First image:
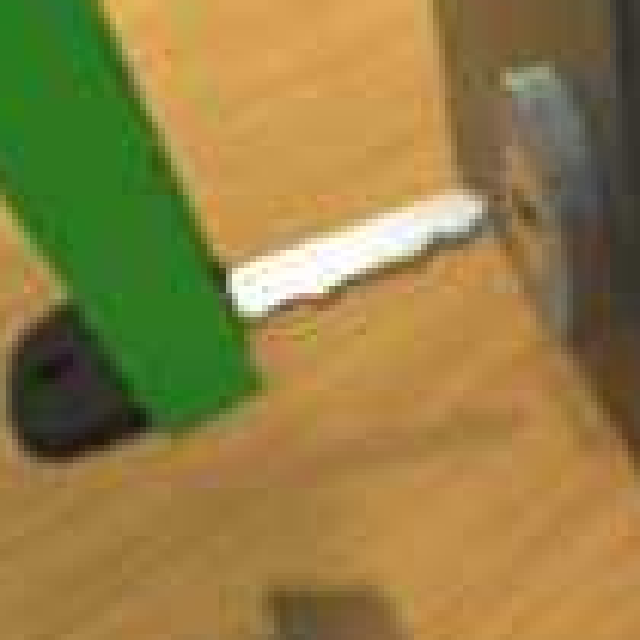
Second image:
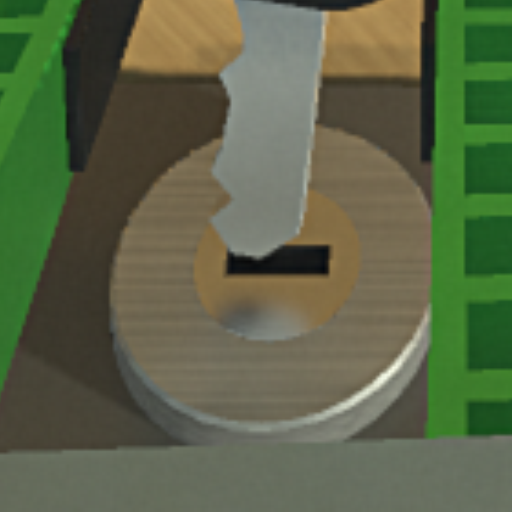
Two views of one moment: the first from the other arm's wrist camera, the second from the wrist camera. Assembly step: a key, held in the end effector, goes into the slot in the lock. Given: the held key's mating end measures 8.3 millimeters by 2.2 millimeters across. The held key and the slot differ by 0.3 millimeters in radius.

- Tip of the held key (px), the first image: (484, 212)
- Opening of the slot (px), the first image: (527, 211)
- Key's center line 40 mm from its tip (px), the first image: (90, 368)
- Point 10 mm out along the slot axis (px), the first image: (432, 233)
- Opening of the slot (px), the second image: (278, 260)
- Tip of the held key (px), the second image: (249, 245)
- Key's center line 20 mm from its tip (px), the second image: (270, 45)
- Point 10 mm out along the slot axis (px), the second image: (278, 184)
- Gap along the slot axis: 4.8 mm
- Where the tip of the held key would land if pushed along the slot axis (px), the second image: (249, 281)
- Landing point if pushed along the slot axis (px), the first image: (531, 201)
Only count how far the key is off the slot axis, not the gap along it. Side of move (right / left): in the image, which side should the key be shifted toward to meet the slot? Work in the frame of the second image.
Right
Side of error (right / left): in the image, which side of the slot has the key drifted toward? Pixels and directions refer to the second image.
Left
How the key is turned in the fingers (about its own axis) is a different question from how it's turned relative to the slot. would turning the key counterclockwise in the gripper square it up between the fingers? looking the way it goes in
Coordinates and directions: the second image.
yes
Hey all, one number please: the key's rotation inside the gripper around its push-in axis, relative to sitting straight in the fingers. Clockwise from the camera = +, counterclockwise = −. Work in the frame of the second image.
7°
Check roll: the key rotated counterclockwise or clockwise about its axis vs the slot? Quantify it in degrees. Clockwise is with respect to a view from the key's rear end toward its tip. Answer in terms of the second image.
Clockwise, 8°
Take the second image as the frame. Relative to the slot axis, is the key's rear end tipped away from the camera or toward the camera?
Away
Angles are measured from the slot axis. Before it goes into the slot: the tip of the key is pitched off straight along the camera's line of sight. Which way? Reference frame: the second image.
Toward the lens
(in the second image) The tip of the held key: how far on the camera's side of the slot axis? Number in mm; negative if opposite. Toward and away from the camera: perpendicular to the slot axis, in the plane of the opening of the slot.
1.7
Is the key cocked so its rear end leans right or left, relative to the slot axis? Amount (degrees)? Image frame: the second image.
Right, 5°
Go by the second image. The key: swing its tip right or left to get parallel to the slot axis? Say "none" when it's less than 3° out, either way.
Right
